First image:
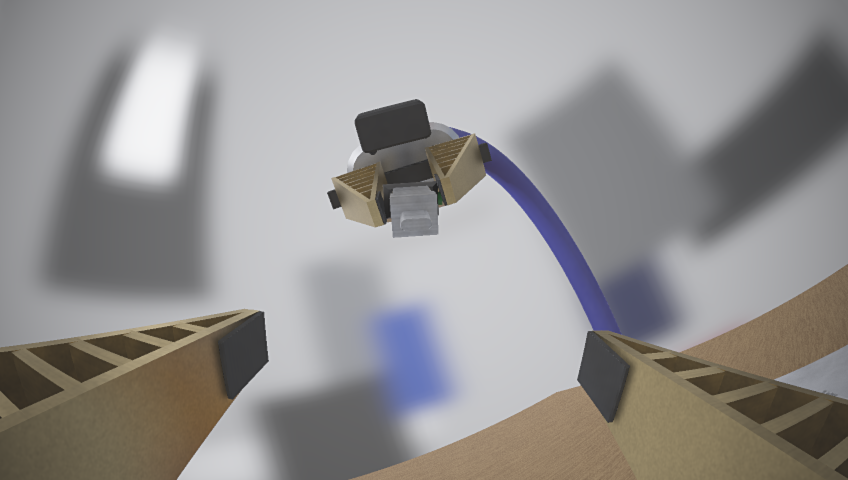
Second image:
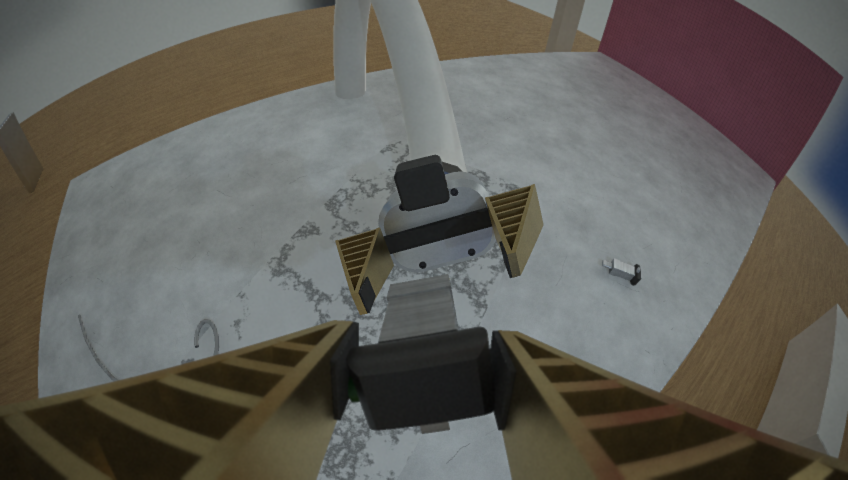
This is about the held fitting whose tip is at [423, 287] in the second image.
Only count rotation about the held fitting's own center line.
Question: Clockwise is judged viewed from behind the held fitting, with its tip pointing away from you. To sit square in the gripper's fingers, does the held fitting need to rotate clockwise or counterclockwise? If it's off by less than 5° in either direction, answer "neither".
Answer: Clockwise
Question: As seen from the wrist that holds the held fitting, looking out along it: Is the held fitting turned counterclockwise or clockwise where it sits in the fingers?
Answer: Counterclockwise
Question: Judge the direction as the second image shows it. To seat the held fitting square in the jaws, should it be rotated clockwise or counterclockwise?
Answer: Clockwise
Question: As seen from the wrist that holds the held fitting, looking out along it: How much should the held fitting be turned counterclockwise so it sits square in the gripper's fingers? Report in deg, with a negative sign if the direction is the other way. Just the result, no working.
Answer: -14
